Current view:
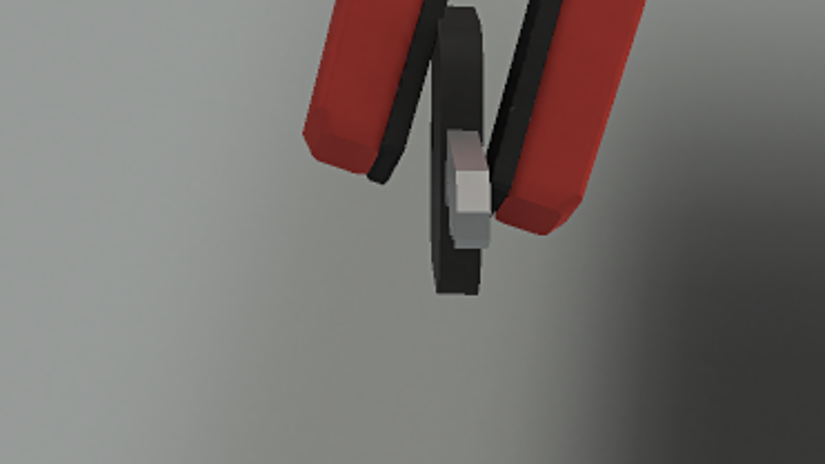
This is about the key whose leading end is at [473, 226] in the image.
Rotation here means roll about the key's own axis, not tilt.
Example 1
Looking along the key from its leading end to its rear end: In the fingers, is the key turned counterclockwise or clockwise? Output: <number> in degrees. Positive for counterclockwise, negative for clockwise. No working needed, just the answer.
18
